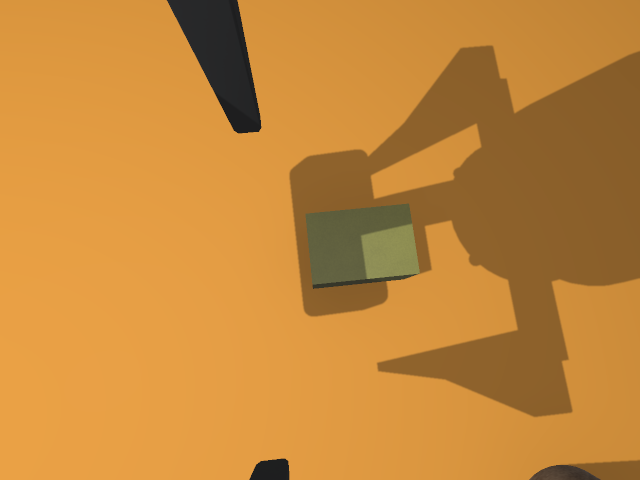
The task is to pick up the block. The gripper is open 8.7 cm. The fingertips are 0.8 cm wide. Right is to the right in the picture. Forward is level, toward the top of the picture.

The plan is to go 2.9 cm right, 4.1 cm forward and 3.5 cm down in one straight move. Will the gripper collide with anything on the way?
No
